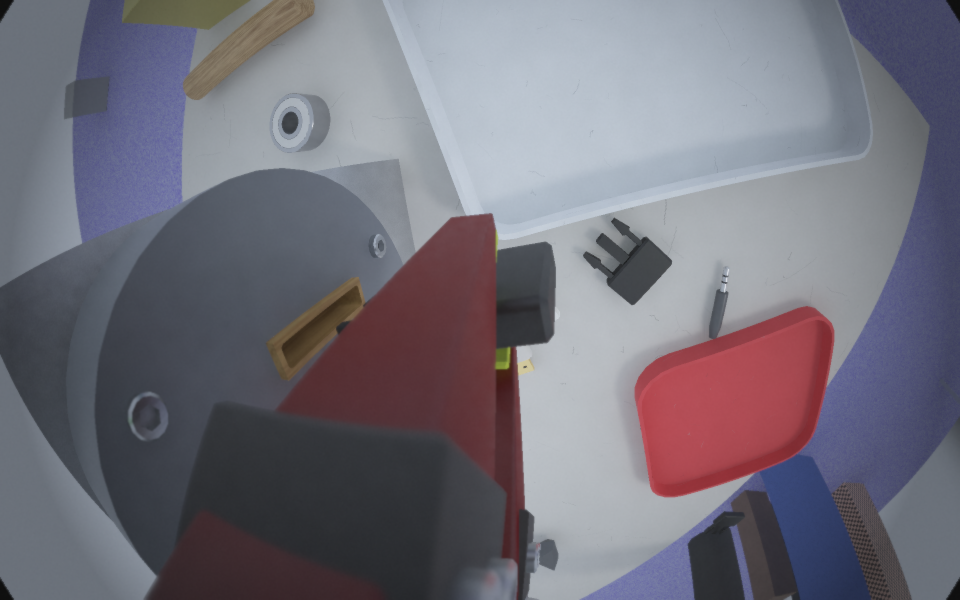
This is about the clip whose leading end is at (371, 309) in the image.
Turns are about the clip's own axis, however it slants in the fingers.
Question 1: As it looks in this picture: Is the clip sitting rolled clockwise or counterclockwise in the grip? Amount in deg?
clockwise, 28°
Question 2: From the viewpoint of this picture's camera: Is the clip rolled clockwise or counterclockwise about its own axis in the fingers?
clockwise
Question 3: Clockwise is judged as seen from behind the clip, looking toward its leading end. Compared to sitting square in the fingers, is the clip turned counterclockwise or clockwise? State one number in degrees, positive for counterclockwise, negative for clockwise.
-28
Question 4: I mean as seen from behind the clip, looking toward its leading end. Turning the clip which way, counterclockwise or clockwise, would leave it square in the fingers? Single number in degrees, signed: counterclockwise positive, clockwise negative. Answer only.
28
